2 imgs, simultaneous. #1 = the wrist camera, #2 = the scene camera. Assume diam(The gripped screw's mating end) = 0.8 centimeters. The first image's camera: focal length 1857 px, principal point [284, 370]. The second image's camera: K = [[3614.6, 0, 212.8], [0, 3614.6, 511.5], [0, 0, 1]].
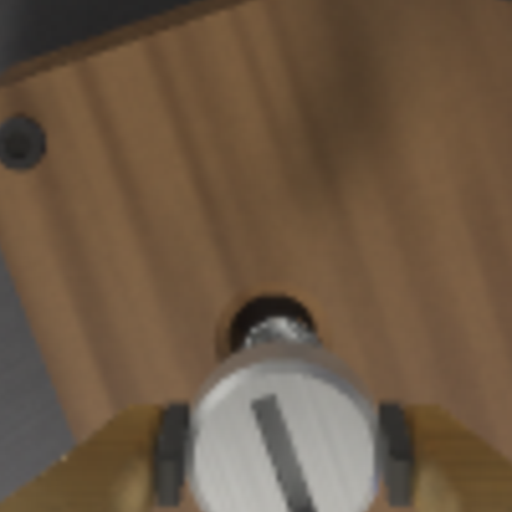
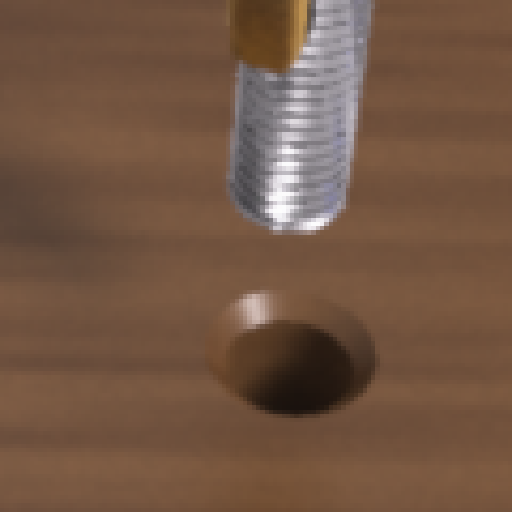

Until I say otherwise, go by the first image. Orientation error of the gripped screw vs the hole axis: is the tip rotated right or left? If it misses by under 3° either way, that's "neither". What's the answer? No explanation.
neither
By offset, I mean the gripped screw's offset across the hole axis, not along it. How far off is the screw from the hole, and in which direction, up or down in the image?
1.8 mm up
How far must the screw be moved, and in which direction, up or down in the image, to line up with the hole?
1.8 mm down
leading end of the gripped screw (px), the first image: [282, 358]
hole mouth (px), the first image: [273, 340]
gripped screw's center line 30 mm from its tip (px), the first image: [284, 454]
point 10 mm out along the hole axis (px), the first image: [276, 365]
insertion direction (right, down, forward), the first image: [-0.03, -0.25, 0.97]
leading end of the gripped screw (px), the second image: [286, 192]
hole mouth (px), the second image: [290, 353]
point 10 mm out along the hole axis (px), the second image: [304, 249]
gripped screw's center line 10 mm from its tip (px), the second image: [299, 82]
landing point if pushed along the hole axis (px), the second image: [267, 342]
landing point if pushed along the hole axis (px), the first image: [277, 322]
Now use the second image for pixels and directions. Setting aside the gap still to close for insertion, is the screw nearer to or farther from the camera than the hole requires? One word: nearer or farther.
farther
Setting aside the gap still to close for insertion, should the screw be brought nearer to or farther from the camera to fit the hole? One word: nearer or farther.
nearer
